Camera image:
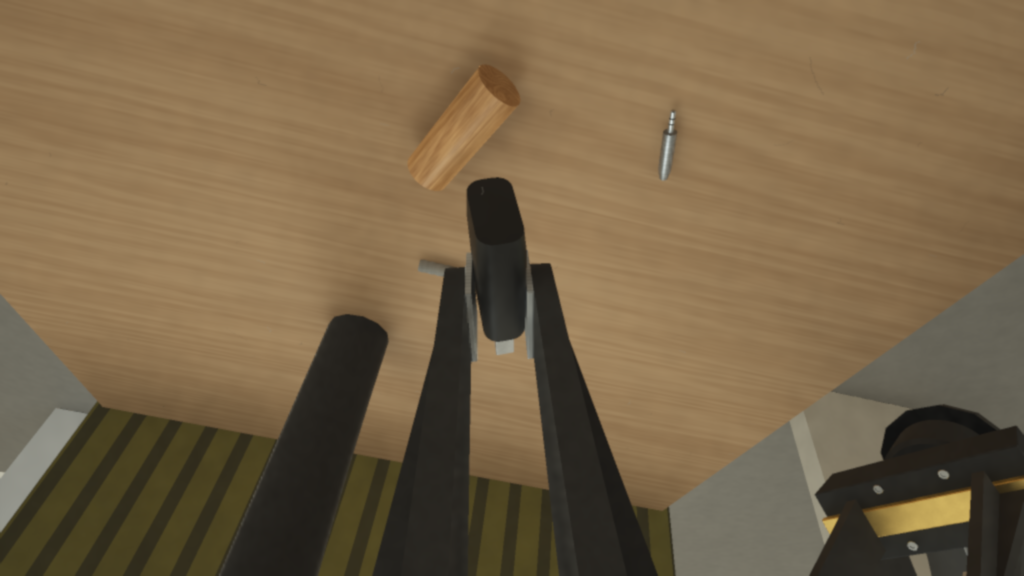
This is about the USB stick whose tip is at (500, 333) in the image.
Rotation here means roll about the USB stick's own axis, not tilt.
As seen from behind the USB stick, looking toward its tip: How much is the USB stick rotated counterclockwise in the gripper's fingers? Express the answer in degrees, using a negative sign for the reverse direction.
8
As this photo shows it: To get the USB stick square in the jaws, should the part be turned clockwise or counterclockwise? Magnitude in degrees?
8° clockwise
